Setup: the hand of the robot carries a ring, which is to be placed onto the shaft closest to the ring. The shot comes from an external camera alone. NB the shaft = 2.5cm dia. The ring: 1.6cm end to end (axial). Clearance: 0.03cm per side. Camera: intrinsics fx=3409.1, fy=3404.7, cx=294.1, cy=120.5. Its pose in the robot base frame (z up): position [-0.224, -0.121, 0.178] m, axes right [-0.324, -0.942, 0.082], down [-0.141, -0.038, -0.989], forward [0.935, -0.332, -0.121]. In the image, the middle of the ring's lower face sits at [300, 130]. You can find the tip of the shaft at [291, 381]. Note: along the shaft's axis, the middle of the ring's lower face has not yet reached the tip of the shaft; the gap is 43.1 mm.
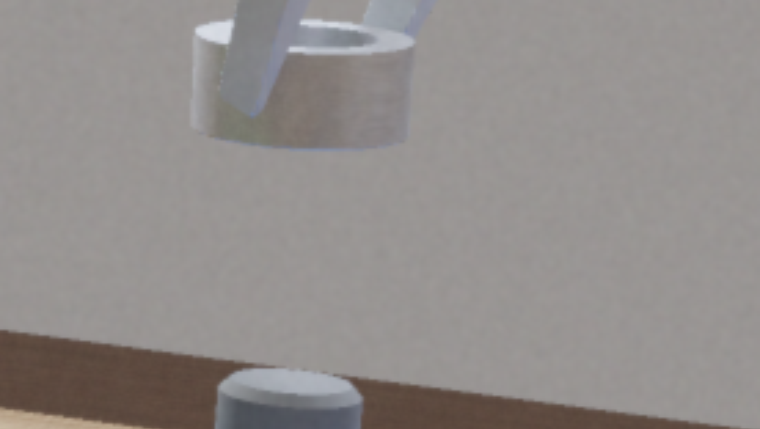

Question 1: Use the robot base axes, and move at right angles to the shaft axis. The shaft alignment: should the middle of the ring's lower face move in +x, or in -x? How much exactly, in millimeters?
4.7 mm -x
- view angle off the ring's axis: 79.9°
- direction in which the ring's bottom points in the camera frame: [-0.05, 0.98, 0.17]
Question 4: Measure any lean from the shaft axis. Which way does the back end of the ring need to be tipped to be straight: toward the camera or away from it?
The back end needs to be tipped away from the camera.
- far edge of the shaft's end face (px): [292, 369]
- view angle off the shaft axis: 78.7°
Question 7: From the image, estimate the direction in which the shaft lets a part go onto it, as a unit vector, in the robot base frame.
[0.00, 0.00, -1.00]
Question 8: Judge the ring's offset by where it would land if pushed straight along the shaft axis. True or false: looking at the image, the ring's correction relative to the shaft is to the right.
True
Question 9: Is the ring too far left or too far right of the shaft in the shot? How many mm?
Left, 2.1 mm
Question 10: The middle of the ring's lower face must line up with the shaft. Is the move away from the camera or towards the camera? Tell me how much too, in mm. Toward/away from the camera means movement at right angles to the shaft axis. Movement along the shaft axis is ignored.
Can't tell exactly from this view: probably between 7.0 mm towards and 3.0 mm away. A closer look or another angle would help.
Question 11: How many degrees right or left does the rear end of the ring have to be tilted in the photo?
1.9° right.
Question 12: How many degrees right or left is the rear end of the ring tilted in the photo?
1.9° left.
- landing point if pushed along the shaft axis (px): [280, 375]
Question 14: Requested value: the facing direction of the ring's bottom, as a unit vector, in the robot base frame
[0.04, -0.05, -1.00]
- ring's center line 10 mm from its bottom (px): [303, 72]
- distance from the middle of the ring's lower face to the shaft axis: 4.7 mm
